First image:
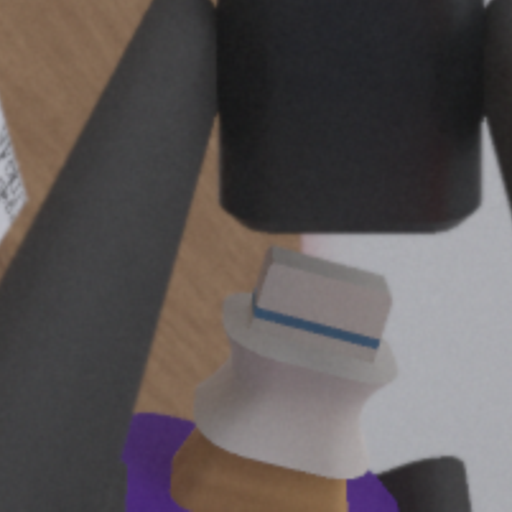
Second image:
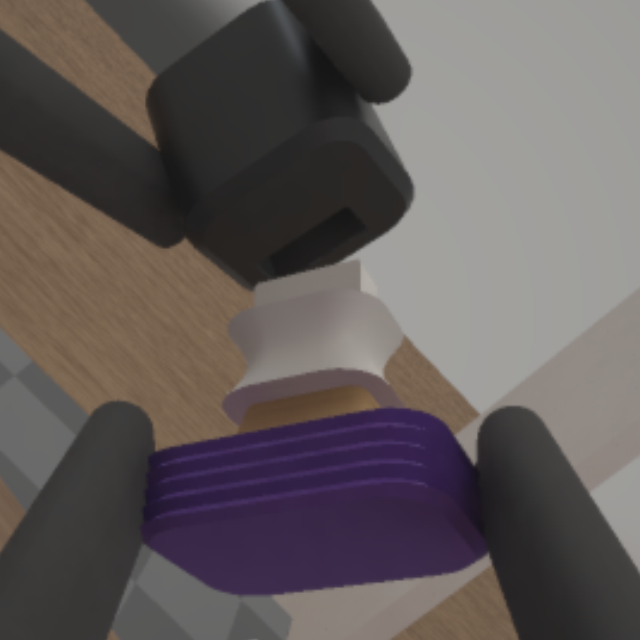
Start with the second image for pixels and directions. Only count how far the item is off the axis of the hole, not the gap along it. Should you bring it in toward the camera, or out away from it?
Out away from it
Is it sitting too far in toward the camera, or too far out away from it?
Too far in toward the camera
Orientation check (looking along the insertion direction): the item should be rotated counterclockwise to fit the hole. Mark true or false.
True
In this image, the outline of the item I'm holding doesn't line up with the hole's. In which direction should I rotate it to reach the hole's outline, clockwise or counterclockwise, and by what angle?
Counterclockwise, 6°.
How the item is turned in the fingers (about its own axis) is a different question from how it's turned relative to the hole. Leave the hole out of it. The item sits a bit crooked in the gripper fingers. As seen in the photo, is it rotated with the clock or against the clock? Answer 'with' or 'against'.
against
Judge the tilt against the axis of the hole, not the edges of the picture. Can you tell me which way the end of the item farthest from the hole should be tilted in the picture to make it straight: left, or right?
Right
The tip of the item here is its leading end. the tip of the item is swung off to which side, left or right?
right
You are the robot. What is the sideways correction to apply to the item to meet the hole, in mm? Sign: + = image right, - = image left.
+2 mm
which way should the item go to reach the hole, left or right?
right
